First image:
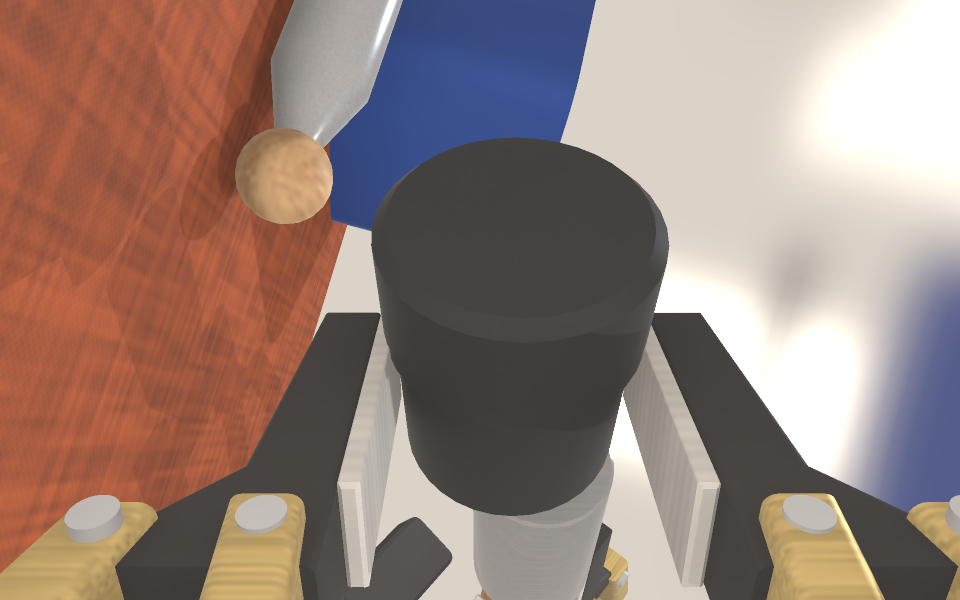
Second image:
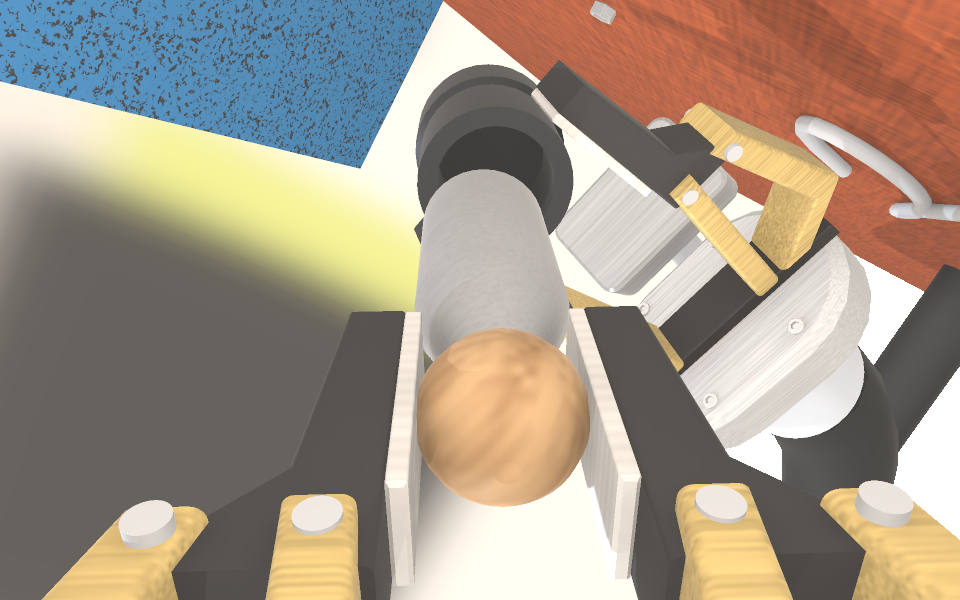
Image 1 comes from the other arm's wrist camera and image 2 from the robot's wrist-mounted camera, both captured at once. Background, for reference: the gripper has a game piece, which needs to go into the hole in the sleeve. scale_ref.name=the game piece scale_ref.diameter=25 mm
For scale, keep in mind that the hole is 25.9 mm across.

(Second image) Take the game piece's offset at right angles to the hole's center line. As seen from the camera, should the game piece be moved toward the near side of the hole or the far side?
near
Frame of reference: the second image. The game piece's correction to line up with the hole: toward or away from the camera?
Toward
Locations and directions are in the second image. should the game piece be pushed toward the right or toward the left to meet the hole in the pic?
toward the right
